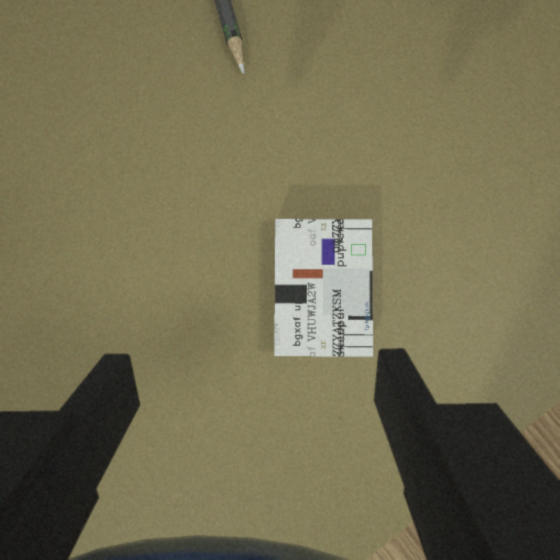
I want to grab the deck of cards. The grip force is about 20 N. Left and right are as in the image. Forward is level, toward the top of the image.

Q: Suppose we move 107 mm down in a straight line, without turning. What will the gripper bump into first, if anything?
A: The deck of cards
